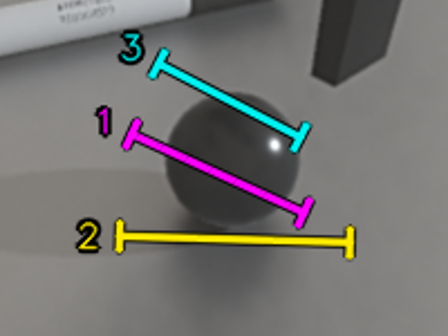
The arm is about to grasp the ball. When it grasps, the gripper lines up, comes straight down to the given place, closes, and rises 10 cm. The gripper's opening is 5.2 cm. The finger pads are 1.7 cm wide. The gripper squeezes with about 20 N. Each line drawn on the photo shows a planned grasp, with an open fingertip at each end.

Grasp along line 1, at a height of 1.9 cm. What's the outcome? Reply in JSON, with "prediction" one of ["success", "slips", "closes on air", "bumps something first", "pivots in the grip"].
{"prediction": "success"}
